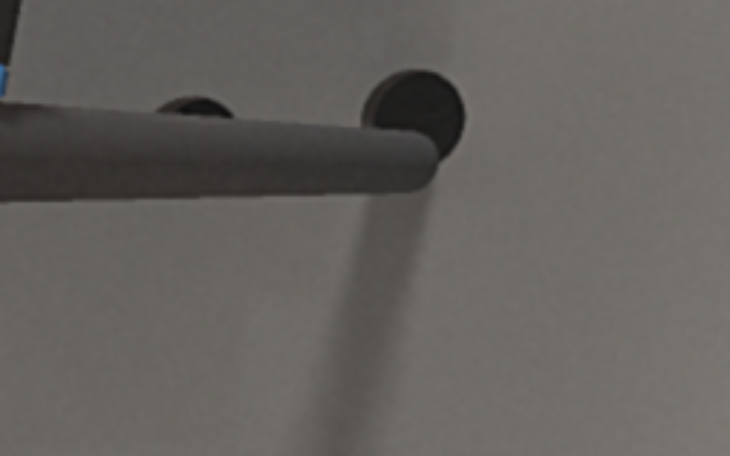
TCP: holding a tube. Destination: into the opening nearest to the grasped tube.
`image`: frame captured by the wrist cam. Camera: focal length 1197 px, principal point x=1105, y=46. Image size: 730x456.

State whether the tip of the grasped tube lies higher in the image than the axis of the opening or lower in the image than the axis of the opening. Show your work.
Leading end at x=407, y=162, opening at x=413, y=120
Gap along the axis ≈ 0.2 mm
Pushed straight in, it lands at x=408, y=162
Its miss has a component of 42.5 px toward the bottom of the picture
Scale that way ≈ 10.75 px/mm
Offset = 42.5 / 10.75 = 4.0 mm
=> lower
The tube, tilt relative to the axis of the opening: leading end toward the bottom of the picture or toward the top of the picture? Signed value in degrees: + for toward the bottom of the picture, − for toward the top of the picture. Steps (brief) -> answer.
Leading end at x=407, y=162
30 mm back along its center line: x=170, y=156
If it were straight, that would be at x=167, y=149
The difference has a component of 6.7 px toward the bottom of the picture
At about 14.78 px/mm, that's 6.7 / 14.78 = 0.5 mm
Its rear end leans asin(0.5 / 30) = 1° that way, so its leading end points toward the top of the picture
=> -1
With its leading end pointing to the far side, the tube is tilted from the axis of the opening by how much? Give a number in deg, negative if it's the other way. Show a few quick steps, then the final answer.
Leading end at x=407, y=162
30 mm back along its center line: x=170, y=156
If it were straight, that would be at x=167, y=149
The difference has a component of 4.2 px to the near side
At about 14.73 px/mm, that's 4.2 / 14.73 = 0.3 mm
Its rear end leans asin(0.3 / 30) = 1° that way, so its leading end points to the far side
=> 1
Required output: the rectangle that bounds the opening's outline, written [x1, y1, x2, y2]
[360, 68, 465, 172]
